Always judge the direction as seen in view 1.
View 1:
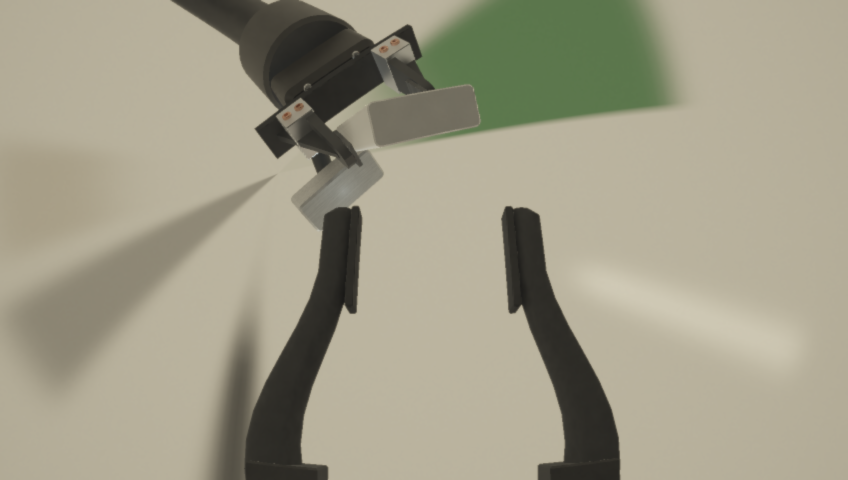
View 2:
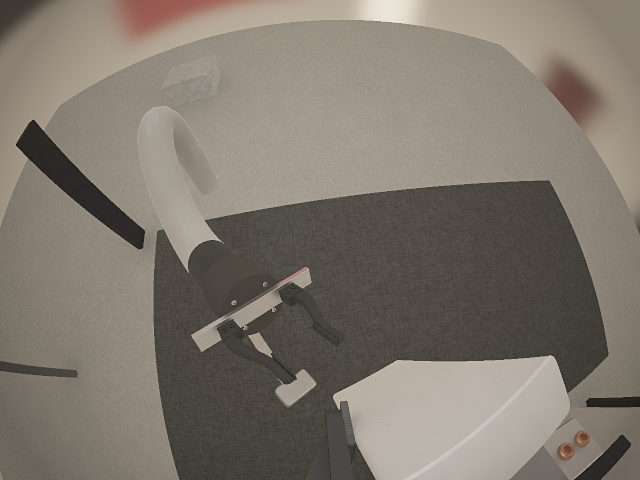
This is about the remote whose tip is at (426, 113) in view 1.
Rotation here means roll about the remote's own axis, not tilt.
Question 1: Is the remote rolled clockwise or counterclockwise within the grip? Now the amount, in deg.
23 degrees clockwise

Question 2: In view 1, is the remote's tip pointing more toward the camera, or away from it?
Toward

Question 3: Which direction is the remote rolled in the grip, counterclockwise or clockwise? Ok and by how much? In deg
23 degrees clockwise
